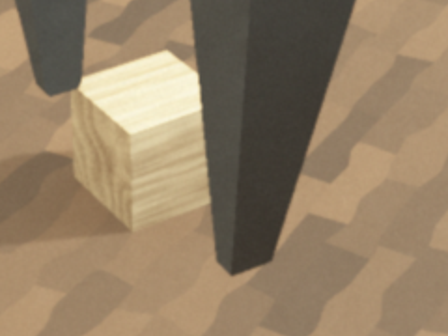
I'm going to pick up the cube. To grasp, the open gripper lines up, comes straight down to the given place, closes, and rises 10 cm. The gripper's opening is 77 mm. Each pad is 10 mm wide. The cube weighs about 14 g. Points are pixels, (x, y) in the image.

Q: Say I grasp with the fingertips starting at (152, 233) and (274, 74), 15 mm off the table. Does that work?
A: No
